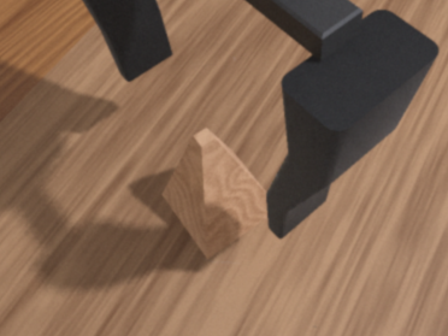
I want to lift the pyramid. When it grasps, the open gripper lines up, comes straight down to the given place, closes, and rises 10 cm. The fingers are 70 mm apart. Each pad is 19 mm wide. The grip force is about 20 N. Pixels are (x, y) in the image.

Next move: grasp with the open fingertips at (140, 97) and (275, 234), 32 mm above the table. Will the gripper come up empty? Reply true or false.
false
